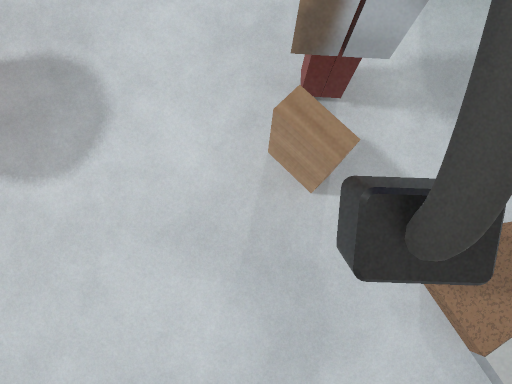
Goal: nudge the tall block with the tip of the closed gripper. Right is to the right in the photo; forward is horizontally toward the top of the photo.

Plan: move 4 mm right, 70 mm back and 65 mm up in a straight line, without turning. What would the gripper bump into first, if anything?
The tall block
